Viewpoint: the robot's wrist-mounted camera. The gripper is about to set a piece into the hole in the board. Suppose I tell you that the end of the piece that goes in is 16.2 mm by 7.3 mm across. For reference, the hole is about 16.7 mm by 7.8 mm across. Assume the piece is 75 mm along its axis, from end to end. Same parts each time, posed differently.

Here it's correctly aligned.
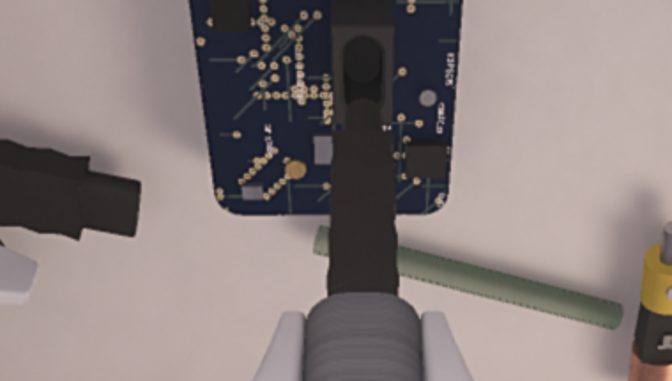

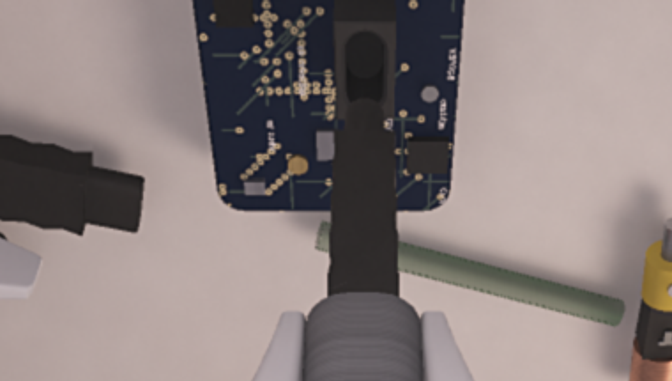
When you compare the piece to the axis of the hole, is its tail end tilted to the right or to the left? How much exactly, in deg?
0°
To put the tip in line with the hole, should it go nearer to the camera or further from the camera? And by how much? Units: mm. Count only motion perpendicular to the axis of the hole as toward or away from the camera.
0.0 mm
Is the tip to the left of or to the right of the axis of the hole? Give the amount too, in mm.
0.0 mm
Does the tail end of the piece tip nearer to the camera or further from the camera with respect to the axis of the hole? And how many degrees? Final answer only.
0°
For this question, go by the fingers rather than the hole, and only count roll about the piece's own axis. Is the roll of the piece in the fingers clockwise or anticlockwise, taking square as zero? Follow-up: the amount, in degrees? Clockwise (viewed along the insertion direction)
0°
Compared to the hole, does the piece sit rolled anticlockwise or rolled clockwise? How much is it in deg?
0°
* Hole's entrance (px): (364, 73)
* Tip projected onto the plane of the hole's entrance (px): (364, 73)
